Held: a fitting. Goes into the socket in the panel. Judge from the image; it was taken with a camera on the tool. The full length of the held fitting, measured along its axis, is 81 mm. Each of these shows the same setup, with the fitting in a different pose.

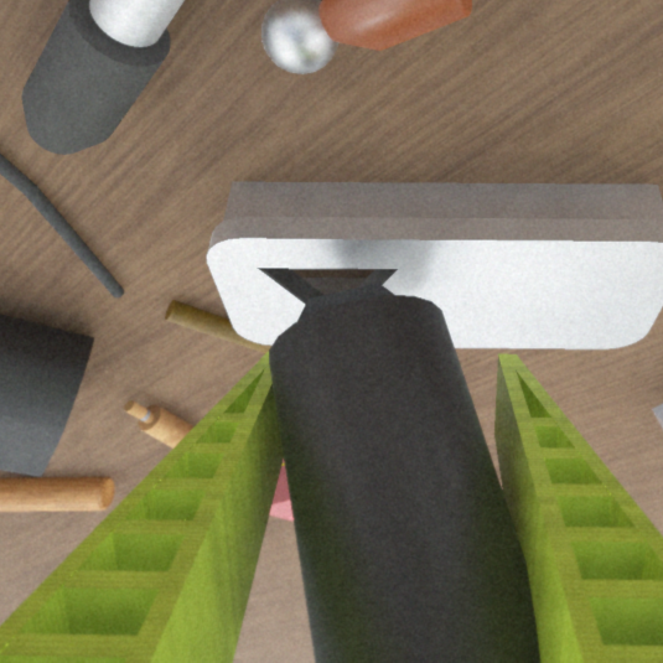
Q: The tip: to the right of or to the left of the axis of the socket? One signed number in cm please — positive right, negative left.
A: 0.31

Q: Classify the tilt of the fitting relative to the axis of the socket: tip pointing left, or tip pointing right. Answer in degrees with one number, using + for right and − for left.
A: -15

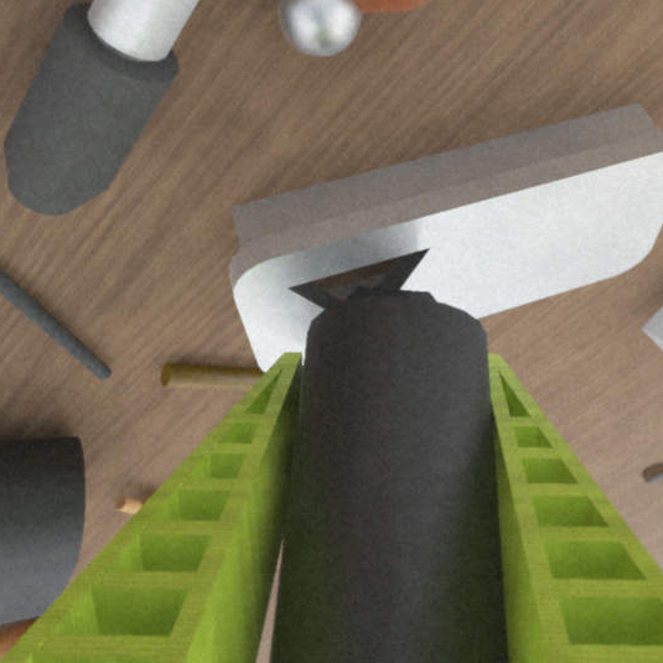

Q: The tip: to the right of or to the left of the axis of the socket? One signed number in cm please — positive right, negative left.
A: 0.48

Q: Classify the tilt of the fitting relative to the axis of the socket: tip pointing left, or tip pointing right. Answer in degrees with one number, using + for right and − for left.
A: 20

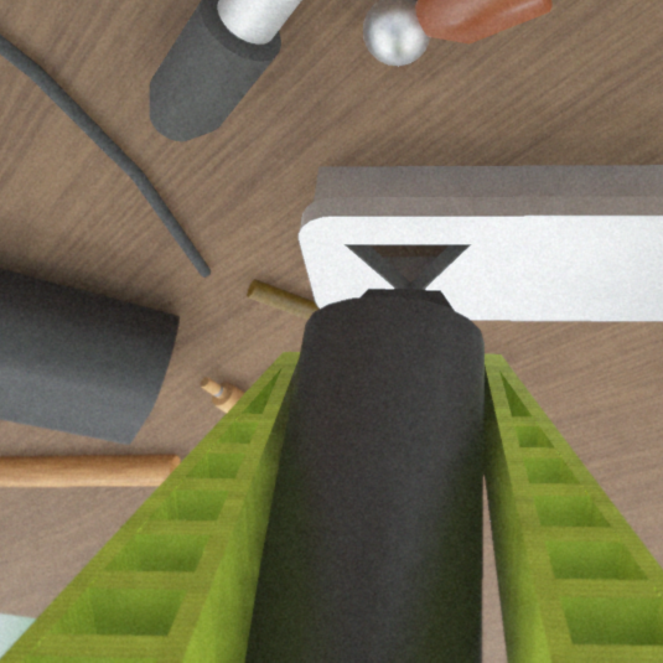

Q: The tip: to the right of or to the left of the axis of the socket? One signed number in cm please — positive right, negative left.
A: -0.03

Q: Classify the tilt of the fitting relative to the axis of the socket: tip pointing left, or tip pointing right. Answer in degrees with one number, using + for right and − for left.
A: 3

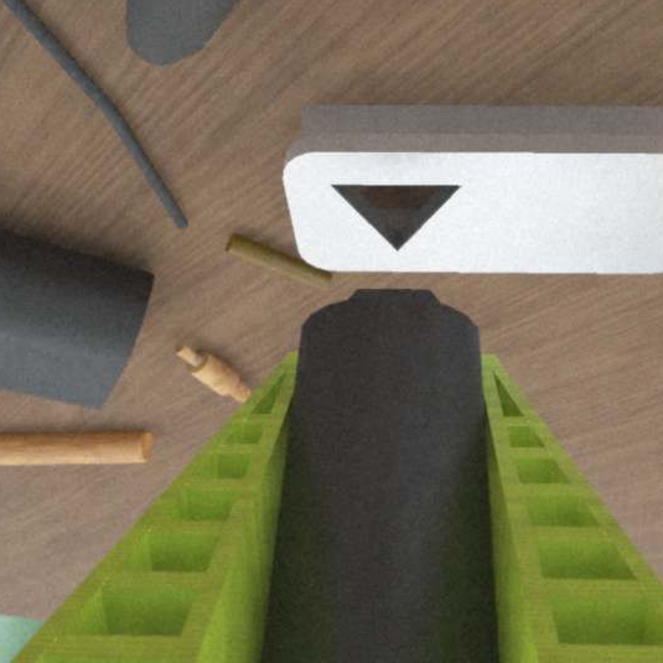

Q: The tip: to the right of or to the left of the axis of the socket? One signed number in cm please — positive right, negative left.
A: 0.00

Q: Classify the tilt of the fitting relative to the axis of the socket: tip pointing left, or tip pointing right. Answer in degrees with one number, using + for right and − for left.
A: 0

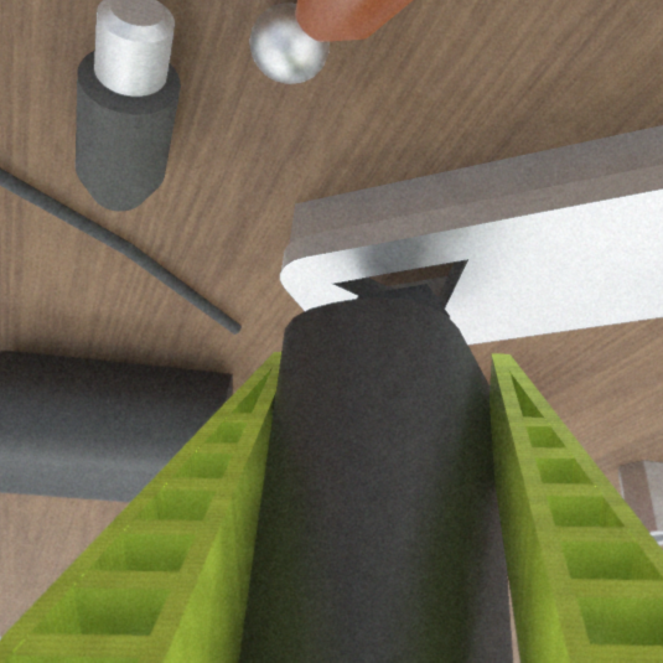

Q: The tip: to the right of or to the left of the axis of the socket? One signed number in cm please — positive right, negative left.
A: -0.24

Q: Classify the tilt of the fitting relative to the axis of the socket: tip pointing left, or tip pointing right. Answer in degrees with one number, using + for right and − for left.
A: 0

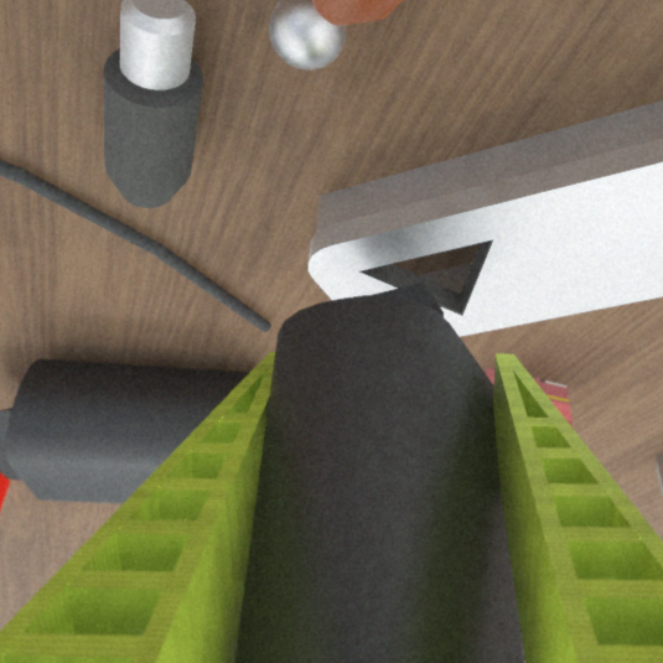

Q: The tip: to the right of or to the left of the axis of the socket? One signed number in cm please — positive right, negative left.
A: -0.85

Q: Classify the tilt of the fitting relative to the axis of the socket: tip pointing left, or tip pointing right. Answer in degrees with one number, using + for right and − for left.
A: 0

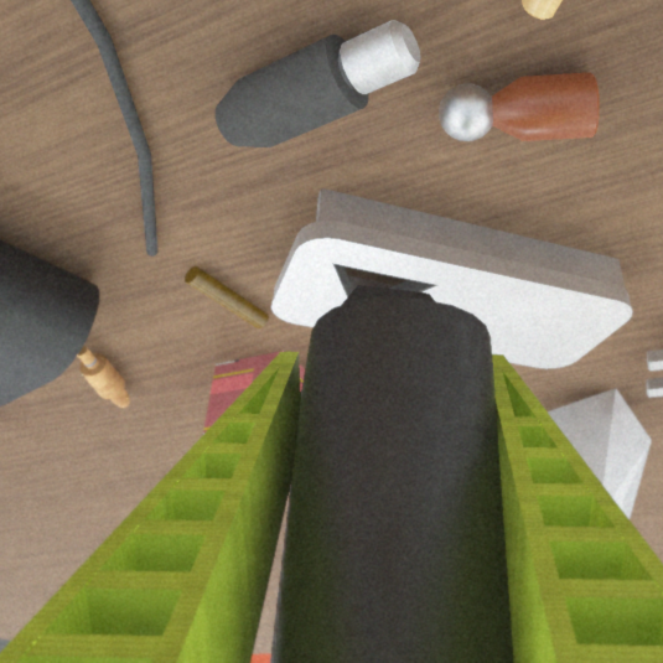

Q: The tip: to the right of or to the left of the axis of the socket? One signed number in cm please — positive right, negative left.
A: 0.34

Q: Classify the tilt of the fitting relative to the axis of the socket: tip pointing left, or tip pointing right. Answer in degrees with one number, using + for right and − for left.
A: 1

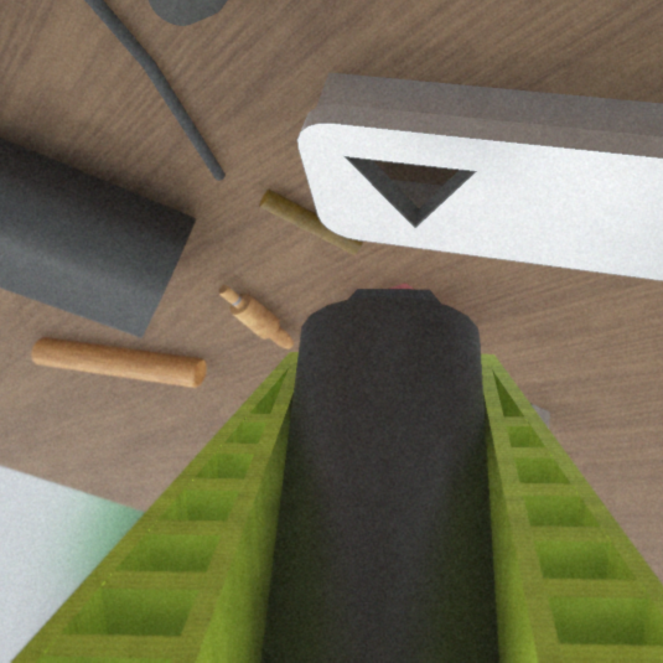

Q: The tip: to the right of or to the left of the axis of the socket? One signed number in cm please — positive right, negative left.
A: 0.19

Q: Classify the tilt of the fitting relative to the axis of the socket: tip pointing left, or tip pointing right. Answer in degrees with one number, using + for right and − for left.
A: -10
